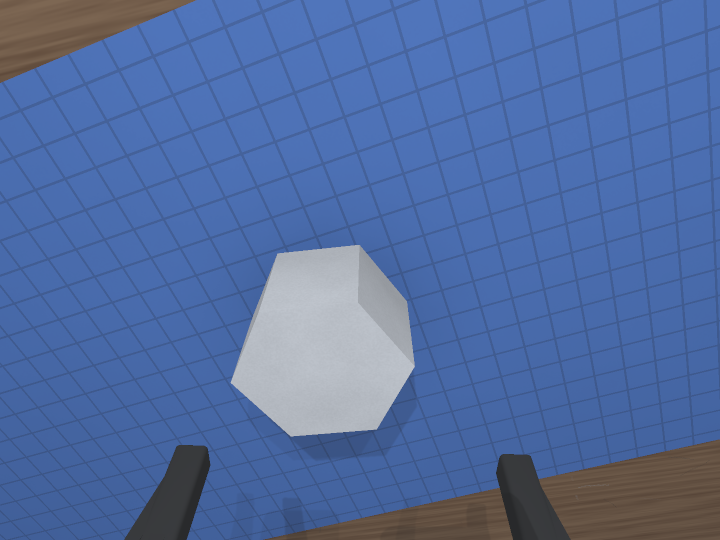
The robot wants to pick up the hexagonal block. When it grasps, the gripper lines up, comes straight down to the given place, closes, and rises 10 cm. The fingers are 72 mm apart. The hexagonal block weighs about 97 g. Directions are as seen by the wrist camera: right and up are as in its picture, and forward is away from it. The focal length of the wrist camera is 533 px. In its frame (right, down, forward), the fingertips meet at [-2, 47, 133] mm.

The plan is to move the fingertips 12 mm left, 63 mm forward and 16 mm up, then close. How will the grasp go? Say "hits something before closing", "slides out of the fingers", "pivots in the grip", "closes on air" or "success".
success

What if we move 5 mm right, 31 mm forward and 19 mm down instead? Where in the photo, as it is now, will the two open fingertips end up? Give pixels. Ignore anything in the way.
[253, 483] and [487, 489]

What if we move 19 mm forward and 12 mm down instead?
[228, 474] and [479, 481]

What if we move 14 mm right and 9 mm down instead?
[266, 492] and [554, 500]

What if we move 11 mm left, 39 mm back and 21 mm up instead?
[84, 411] and [491, 423]

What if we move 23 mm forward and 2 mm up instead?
[231, 421] and [477, 428]
